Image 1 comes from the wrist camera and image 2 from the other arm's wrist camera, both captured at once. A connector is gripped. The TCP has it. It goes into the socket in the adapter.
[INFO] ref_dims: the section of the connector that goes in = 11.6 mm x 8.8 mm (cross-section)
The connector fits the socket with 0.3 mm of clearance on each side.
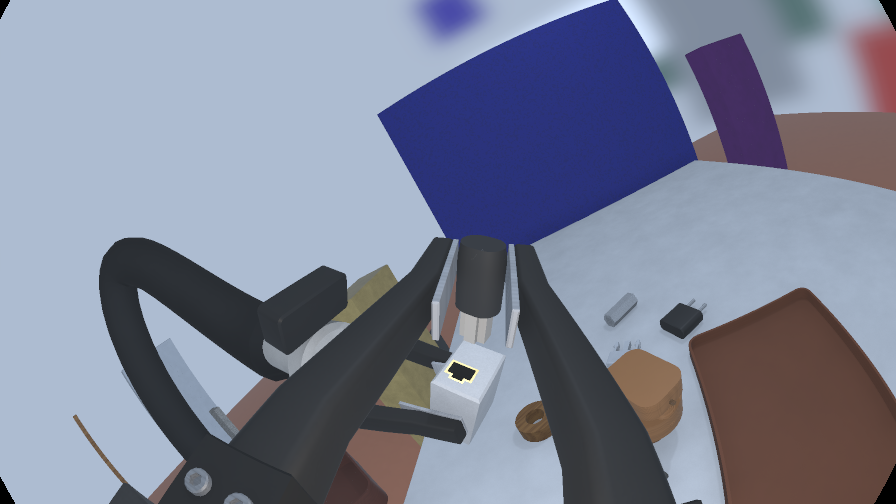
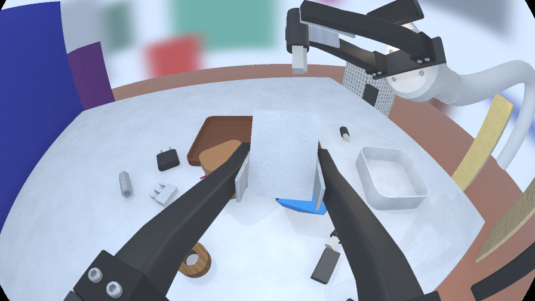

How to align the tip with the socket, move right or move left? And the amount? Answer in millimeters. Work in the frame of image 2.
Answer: Left, 0.5 mm
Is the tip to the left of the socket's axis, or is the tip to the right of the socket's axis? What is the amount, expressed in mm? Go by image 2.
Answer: Right, 0.5 mm
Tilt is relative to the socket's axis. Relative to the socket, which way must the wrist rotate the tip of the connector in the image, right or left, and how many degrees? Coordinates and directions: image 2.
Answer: Left, 2.3 degrees
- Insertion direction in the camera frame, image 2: [-0.08, 1.00, 0.05]
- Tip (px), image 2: (297, 71)
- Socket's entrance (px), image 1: (461, 371)
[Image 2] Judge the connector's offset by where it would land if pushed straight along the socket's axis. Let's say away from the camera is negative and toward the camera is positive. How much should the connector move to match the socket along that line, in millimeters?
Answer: +3.9 mm
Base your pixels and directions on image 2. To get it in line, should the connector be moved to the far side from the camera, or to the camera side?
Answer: To the camera side, 3.9 mm.
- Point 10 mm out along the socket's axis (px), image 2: (295, 96)
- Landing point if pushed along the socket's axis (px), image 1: (468, 375)
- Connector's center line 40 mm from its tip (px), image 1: (482, 249)
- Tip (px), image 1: (474, 335)
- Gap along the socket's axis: 27.2 mm
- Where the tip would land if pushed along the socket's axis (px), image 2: (295, 115)
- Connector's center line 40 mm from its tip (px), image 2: (297, 17)
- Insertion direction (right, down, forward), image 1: [-0.05, 0.88, 0.47]
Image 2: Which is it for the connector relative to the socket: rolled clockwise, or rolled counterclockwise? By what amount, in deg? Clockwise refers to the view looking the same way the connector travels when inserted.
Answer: Clockwise, 3.5 degrees
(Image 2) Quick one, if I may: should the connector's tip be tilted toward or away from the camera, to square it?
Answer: Toward
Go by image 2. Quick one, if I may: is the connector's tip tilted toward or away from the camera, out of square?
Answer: Away
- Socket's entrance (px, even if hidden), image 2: (294, 114)
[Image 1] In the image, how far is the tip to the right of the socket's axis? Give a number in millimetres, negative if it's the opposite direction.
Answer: 3.5
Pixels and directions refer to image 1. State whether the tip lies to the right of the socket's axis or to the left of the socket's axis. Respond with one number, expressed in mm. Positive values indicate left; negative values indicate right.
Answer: -3.5
